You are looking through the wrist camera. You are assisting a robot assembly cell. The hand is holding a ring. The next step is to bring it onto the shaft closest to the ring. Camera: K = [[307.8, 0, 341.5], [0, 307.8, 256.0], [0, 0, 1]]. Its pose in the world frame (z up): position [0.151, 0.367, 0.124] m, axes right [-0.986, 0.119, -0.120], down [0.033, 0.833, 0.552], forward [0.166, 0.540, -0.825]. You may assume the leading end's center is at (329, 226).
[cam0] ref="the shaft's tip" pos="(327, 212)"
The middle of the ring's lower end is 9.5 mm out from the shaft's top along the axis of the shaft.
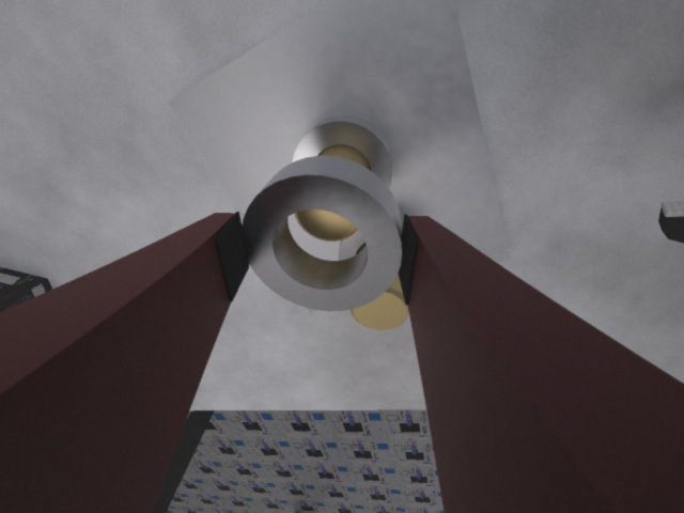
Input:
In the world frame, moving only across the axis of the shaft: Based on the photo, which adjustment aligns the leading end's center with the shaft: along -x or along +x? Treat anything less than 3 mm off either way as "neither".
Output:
neither
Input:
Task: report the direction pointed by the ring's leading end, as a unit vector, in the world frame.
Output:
[-0.03, -0.02, -1.00]
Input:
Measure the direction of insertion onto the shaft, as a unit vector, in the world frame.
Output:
[0.00, 0.00, -1.00]
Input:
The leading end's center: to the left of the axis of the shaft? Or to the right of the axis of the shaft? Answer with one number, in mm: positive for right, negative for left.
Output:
1.9
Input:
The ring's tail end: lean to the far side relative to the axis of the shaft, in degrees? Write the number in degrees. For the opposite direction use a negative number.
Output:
2
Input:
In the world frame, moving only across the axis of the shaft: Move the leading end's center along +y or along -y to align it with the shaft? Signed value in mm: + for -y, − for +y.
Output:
0.3
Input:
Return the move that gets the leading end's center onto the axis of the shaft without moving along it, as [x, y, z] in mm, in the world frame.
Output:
[1.9, -0.3, 0.0]
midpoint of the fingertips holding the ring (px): (322, 242)
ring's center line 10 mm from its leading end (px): (322, 243)
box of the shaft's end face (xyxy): [296, 181, 359, 240]
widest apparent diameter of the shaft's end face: 64 px
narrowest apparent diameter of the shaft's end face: 57 px
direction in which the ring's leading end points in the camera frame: [0.14, -0.57, 0.81]
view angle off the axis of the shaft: 27°
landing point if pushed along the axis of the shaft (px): (333, 213)
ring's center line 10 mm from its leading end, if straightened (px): (323, 243)
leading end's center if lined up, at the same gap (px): (322, 225)
